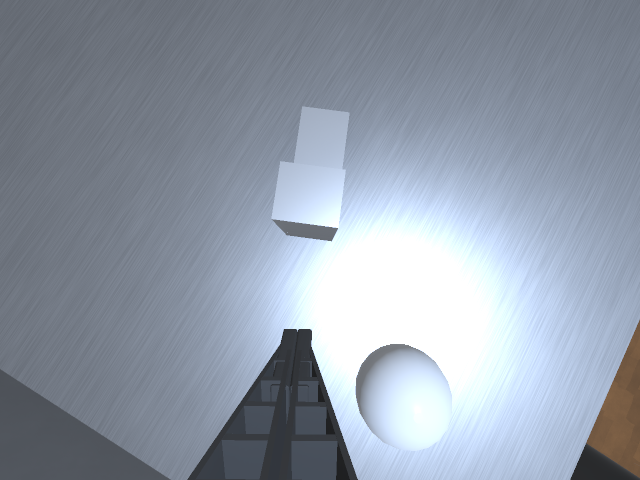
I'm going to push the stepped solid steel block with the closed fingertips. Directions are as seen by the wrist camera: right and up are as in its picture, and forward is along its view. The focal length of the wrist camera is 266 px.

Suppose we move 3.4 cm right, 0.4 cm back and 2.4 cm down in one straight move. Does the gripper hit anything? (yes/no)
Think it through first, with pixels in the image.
Path of the gripper's tip: (297, 345) to (366, 399)
Height above the table: 1.8 cm to 2.0 cm
After 2.7 cm, a finger hits the ball at (357, 397).
Answer: yes
